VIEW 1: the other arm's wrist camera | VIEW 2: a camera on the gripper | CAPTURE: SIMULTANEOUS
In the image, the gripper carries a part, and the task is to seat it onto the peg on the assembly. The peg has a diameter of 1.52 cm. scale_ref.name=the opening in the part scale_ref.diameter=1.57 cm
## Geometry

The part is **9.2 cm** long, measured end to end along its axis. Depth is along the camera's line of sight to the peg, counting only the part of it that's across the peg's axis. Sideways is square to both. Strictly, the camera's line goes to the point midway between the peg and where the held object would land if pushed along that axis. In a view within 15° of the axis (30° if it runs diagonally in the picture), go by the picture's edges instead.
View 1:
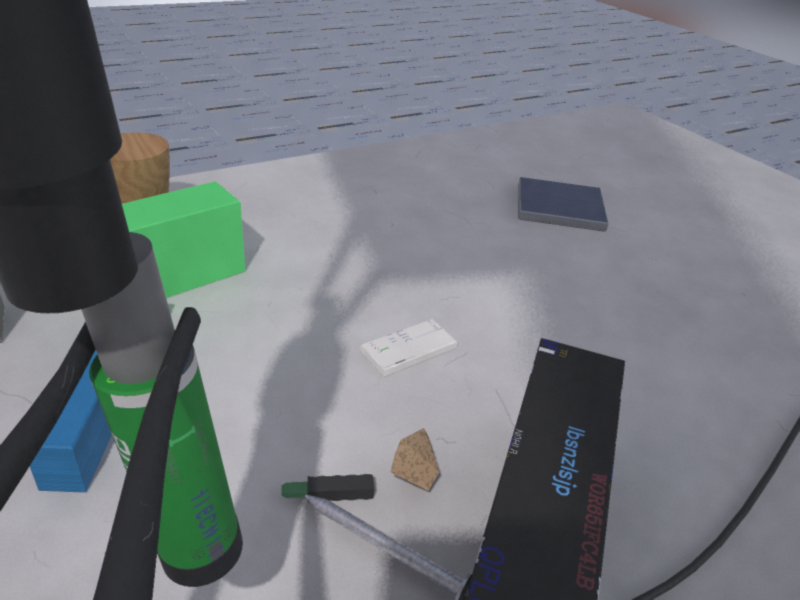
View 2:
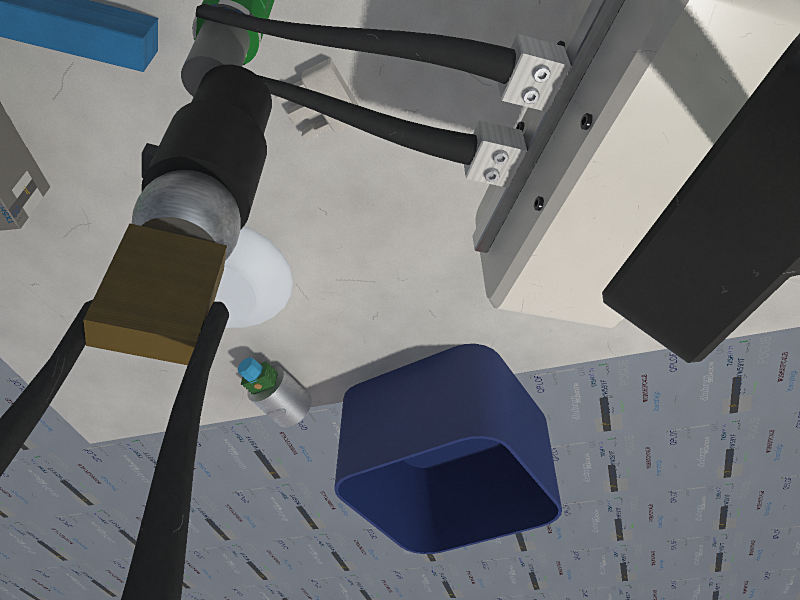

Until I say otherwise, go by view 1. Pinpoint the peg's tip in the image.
[109, 253]

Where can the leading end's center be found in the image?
[74, 277]

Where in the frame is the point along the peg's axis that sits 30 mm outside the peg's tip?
[57, 90]

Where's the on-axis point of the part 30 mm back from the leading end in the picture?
[16, 106]

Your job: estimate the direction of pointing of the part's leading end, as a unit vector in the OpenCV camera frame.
[-0.01, 0.81, 0.58]

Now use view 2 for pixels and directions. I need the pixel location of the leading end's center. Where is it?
[236, 97]

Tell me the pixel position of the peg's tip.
[207, 80]

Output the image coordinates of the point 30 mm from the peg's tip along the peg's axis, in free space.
[182, 142]

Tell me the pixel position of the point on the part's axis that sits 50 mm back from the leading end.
[193, 207]

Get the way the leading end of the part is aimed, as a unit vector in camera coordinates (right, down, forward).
[0.04, -0.73, 0.68]

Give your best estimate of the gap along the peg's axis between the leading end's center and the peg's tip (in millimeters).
0.4 mm

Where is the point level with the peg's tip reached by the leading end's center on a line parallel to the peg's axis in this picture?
[236, 96]

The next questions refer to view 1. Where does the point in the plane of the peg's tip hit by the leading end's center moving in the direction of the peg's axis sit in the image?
[74, 279]

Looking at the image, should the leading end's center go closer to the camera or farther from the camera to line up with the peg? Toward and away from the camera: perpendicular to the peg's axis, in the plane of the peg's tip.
farther

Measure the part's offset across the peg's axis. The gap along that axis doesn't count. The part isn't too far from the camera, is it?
No, it isn't.

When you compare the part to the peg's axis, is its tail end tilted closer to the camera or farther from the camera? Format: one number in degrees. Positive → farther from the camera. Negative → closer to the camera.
0.6

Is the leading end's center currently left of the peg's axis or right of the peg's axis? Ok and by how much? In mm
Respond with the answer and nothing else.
left, 6.7 mm

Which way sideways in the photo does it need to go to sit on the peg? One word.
right

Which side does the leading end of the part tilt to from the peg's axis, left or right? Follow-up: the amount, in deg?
left, 1.1°

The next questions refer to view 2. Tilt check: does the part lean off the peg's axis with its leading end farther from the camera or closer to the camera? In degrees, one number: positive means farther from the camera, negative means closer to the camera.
0.4

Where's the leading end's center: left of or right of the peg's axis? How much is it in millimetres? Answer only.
right, 8.9 mm

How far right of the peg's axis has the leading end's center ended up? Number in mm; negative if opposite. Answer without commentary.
8.9
